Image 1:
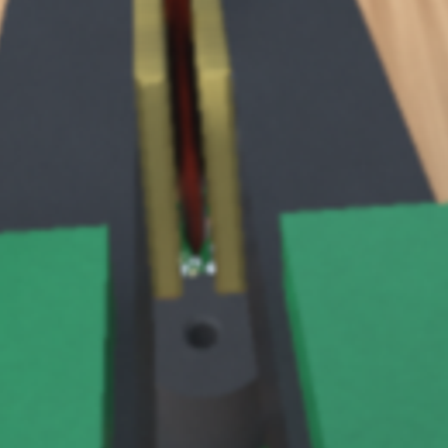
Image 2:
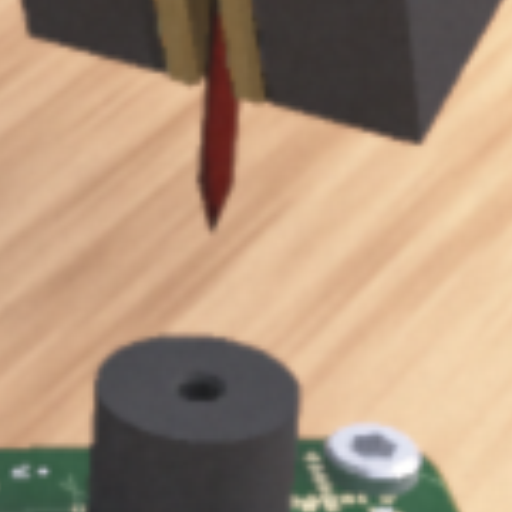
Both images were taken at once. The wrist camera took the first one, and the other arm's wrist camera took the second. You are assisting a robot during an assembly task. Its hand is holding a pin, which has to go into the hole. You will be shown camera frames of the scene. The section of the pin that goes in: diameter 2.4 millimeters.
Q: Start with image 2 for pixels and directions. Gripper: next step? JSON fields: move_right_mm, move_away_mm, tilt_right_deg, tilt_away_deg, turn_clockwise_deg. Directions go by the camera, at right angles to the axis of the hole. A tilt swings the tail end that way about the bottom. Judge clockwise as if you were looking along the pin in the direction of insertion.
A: {"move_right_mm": -0.1, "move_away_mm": -0.1, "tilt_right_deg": 0, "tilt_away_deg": 0, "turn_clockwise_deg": 0}
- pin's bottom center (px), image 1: [196, 258]
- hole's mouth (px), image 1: [202, 332]
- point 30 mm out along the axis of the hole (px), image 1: [186, 120]
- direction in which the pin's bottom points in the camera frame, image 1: [0.08, 0.75, 0.66]
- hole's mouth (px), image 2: [198, 386]
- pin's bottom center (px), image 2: [211, 231]
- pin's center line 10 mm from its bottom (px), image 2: [222, 93]
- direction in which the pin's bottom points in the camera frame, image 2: [-0.04, 0.91, 0.42]
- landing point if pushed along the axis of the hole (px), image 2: [199, 386]
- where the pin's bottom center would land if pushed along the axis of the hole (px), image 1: [202, 333]
